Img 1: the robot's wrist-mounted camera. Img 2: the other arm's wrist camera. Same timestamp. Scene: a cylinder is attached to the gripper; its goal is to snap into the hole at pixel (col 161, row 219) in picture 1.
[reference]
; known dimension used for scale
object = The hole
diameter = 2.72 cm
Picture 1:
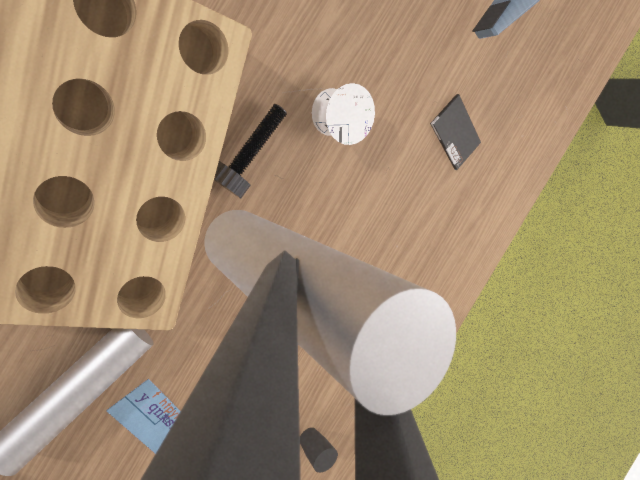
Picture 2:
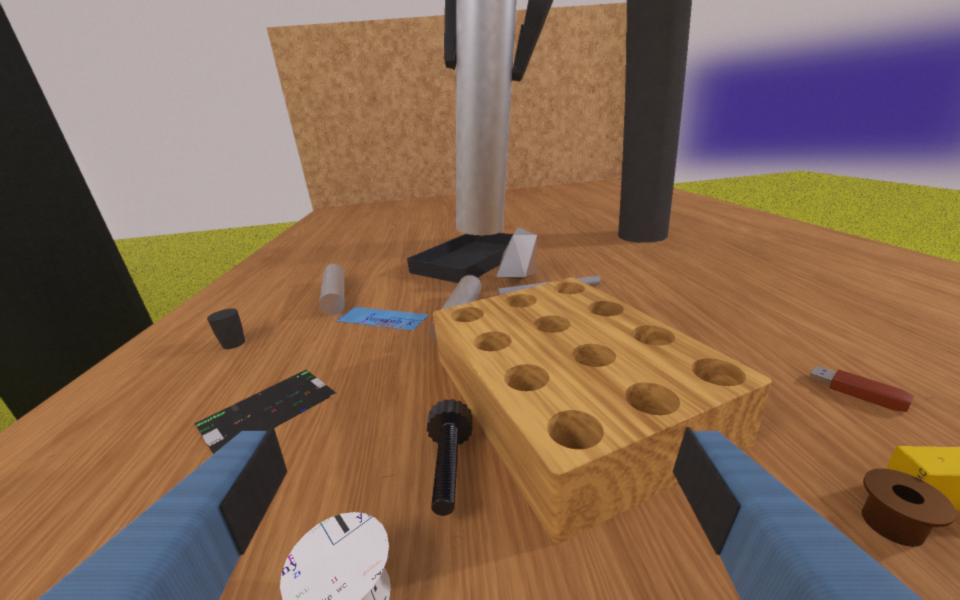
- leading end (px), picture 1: (236, 241)
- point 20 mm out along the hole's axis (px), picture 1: (169, 229)
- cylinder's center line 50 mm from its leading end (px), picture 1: (283, 272)
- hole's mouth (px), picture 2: (492, 340)
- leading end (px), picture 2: (479, 227)
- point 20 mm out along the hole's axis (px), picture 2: (490, 315)
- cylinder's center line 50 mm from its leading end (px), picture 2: (482, 132)
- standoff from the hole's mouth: 86 mm
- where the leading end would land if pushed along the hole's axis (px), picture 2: (489, 355)
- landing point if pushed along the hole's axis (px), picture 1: (183, 196)
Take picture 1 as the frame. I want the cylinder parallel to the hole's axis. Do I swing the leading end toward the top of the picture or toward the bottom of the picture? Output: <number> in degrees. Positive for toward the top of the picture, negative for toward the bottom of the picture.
6.6
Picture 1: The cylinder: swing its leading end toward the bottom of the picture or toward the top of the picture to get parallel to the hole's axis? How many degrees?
up, 6.6 degrees
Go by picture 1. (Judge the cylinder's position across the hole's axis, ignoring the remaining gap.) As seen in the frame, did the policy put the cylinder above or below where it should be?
Above
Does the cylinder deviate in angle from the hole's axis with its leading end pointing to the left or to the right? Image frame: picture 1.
right
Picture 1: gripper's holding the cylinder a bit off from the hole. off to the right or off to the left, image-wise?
to the right
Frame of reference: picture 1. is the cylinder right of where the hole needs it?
yes
